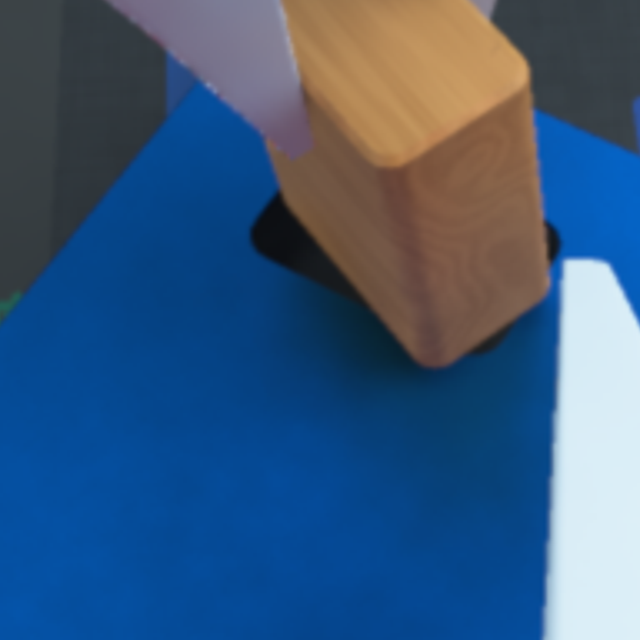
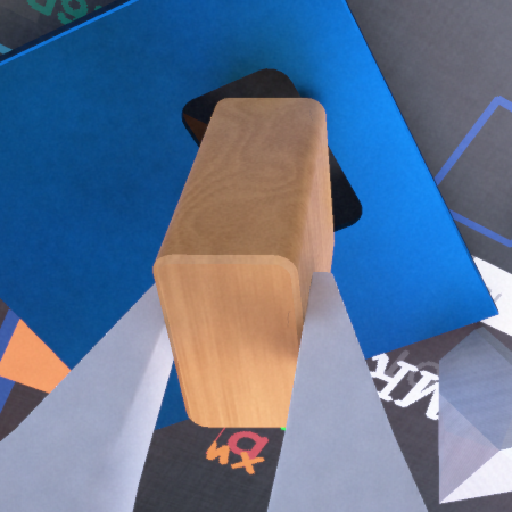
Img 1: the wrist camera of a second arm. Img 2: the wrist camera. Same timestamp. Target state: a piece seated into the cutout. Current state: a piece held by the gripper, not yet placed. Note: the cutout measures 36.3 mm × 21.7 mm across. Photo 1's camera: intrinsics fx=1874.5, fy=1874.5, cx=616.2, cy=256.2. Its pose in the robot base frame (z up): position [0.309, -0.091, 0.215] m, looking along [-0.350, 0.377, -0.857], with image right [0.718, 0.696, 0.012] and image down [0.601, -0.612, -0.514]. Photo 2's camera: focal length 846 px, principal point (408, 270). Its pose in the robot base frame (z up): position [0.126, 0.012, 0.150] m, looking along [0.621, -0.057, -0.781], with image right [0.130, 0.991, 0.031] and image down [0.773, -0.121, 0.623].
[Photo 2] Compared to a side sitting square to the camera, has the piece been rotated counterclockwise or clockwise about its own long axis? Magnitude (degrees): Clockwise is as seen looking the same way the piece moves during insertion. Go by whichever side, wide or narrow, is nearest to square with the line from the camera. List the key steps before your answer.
Across its leading end, its midline runs from (230, 178) to (325, 178)
Square to the camera, that would run from (230, 166) to (324, 190)
So it's rolled about 16° counterclockwise
Final answer: Counterclockwise, 16 degrees
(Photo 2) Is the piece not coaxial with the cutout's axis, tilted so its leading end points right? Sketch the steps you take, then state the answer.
Leading end at (278, 178)
30 mm back along its center line: (254, 280)
If it were straight, that would be at (261, 280)
The difference has a component of 7.0 px left
At about 6.38 px/mm, that's 7.0 / 6.38 = 1.1 mm
Its tail end leans asin(1.1 / 30) = 2° that way, so its leading end points right
Final answer: Yes
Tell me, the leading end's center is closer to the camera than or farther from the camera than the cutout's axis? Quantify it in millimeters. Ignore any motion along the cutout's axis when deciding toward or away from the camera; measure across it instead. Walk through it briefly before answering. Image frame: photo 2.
Photo 2: leading end at (278, 178), cutout at (276, 166)
Photo 1: leading end at (415, 240), cutout at (405, 238)
Let g be the gap along the axis, d the offset away from photo 2's camera, and s the offset to the right in photo 2
s ≈ 0.8 mm
In photo 2 it looks 2.2 mm out along the axis: 0.53 g + 0.85 d = 2.2
In photo 1 it looks -0.4 mm out along the axis: 0.53 g - 0.82 d + 0.2 s = -0.4
Solving: g = 1.5 mm, d = 1.7 mm
Final answer: Farther, 1.7 mm
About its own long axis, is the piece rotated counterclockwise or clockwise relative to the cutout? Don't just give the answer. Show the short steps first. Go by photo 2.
Across its leading end, its midline runs from (230, 178) to (325, 178)
Matched to the cutout, that would run from (237, 194) to (320, 162)
So it's rolled about 23° clockwise
Final answer: Clockwise
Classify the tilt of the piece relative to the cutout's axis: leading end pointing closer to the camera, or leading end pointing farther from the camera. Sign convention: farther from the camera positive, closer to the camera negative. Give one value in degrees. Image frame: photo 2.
-1
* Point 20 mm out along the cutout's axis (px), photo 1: (390, 148)
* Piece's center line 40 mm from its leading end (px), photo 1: (373, 51)
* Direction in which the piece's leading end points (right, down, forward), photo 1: [0.02, 0.49, 0.87]
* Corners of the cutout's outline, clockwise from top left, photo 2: (172, 108), (280, 61), (369, 218), (272, 255)
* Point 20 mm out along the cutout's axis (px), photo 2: (265, 228)
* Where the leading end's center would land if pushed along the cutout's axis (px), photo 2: (279, 174)
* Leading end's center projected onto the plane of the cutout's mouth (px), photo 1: (416, 246)
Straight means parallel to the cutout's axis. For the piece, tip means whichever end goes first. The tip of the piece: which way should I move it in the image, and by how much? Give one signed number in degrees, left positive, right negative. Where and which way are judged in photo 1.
2°
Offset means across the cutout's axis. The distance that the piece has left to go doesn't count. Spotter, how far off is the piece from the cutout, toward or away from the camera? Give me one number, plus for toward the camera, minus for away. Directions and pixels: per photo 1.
+1.4 mm
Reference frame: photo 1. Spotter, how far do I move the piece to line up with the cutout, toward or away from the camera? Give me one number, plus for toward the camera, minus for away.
-1.4 mm
